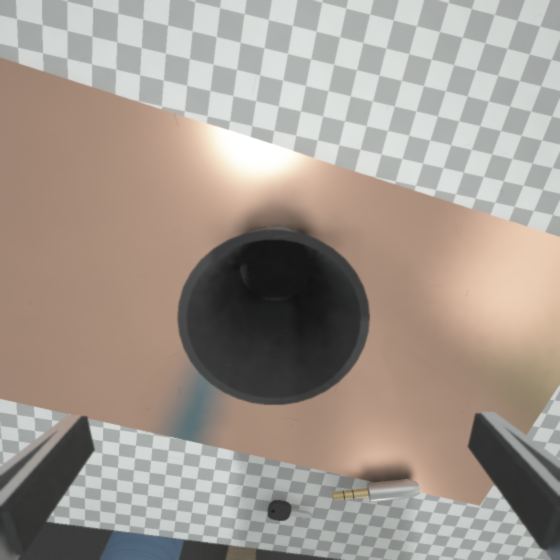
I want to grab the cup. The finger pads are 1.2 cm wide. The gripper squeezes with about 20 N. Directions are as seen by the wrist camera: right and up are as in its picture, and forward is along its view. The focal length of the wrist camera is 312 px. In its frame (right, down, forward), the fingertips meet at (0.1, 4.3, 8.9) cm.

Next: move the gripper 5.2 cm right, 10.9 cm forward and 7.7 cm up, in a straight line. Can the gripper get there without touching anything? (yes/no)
no

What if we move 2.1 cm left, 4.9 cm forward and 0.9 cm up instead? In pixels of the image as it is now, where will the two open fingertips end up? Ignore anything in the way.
(112, 358) and (355, 357)

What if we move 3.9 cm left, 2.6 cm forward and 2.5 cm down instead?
(27, 466) and (322, 463)

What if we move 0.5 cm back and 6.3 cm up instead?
(81, 206) and (481, 205)

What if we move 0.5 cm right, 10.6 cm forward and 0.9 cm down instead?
(203, 363) and (375, 362)
